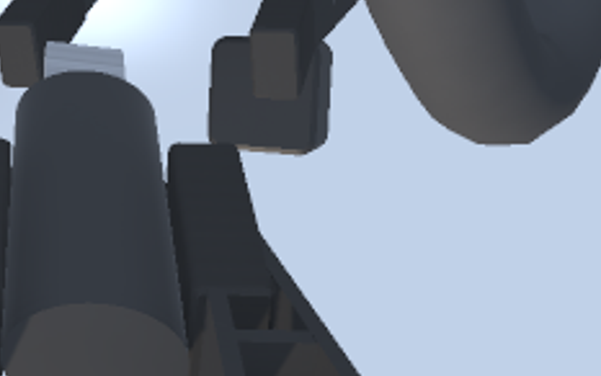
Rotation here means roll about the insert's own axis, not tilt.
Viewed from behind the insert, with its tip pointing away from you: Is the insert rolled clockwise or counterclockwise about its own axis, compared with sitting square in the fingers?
clockwise
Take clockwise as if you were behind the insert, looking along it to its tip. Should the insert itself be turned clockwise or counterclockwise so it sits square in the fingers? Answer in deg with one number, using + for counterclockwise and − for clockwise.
6.0
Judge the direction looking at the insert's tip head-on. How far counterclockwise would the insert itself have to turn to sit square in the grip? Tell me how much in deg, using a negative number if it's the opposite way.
-6.0
